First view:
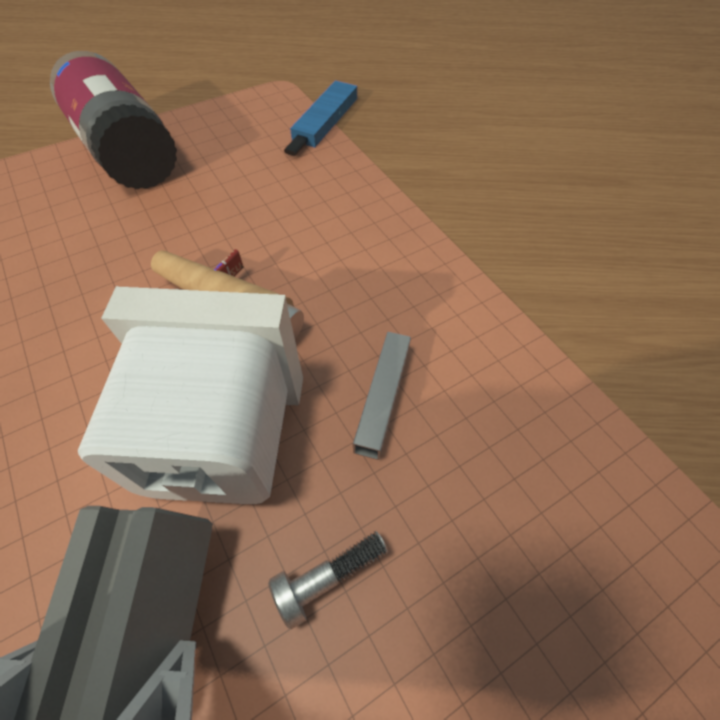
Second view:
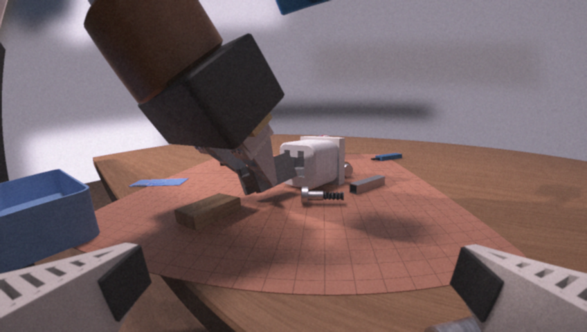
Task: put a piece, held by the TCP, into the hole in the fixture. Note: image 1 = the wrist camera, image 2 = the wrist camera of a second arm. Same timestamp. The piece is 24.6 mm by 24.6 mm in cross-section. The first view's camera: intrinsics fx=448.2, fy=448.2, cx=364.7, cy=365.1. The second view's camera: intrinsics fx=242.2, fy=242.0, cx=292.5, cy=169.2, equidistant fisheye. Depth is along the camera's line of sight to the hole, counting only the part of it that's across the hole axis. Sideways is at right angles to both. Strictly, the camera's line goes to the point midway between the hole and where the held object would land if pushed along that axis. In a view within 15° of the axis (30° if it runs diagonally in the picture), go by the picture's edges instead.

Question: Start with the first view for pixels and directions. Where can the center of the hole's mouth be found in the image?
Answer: [170, 479]
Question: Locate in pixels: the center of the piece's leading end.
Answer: [151, 512]
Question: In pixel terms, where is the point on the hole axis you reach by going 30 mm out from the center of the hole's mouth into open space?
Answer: [136, 594]
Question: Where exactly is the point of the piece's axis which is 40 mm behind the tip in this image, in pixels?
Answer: [107, 682]
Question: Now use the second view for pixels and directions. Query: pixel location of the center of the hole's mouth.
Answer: [294, 163]
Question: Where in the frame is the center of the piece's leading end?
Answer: [285, 165]
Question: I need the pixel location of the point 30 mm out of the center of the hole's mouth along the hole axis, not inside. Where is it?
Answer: [272, 168]
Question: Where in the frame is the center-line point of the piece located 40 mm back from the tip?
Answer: [254, 178]
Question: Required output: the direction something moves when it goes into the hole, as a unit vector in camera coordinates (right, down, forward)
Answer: [0.66, -0.18, 0.73]
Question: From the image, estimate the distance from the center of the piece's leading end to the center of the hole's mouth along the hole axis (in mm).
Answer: 9.2 mm
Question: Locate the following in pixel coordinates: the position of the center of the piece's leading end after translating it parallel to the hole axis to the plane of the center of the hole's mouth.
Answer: [291, 164]
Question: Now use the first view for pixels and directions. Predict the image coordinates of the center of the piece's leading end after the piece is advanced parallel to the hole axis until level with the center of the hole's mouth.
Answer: [160, 480]
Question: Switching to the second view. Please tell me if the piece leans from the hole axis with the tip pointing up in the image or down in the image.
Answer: Up
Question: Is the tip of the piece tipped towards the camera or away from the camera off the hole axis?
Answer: Towards
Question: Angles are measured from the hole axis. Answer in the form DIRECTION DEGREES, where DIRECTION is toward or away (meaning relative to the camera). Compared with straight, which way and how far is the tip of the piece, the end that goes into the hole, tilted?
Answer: toward 2
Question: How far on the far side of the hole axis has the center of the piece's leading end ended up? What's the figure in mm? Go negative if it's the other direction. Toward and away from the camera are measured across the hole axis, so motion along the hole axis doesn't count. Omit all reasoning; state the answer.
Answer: +3.5
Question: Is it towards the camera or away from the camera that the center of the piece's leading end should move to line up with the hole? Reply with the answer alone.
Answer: Towards
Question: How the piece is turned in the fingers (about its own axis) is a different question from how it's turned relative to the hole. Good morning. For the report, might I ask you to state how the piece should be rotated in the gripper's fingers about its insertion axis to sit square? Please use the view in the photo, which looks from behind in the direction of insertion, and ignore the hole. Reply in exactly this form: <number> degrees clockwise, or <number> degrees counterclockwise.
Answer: 17 degrees clockwise
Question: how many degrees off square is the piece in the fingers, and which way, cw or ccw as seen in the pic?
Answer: 17° ccw
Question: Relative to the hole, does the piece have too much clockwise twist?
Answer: No.
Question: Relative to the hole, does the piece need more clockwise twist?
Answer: Yes.
